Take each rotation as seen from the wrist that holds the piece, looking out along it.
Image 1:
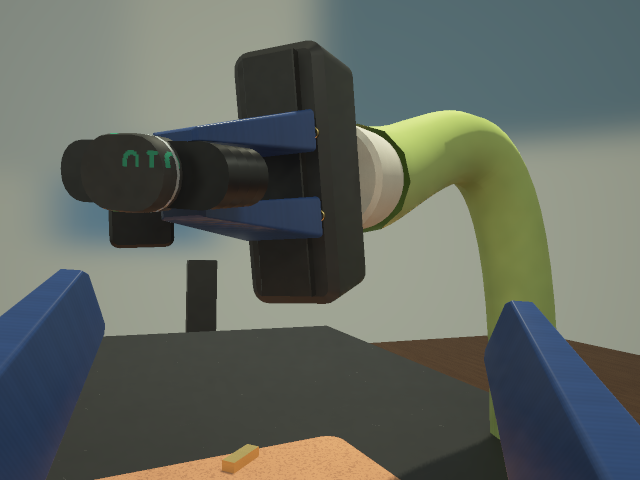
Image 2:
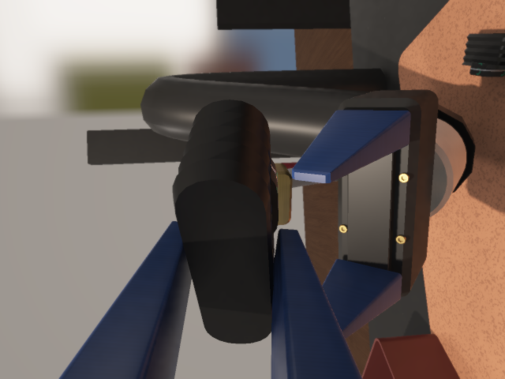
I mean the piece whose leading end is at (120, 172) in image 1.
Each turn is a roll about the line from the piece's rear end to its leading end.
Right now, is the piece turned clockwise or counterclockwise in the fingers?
counterclockwise
